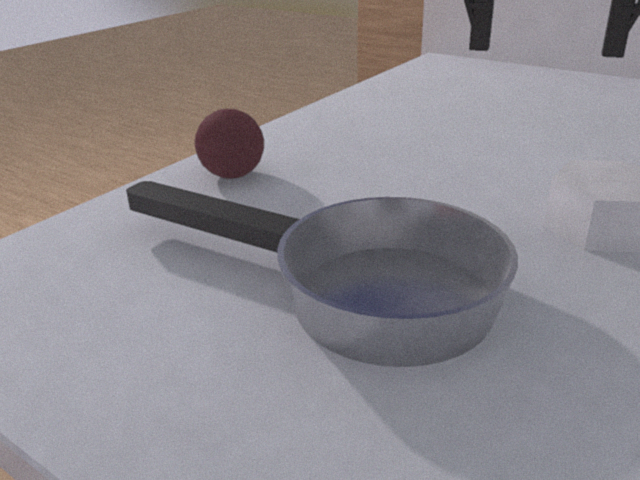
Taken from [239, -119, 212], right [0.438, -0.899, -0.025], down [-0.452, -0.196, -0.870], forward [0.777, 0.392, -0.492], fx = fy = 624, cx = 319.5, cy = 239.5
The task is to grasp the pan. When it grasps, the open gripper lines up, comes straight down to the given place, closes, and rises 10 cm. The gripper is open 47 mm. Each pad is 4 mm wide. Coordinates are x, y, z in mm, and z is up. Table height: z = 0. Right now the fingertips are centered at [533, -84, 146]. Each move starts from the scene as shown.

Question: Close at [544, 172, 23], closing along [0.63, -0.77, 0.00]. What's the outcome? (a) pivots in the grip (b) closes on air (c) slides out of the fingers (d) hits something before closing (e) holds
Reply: c

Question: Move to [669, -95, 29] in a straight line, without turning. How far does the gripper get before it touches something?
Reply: About 169 mm
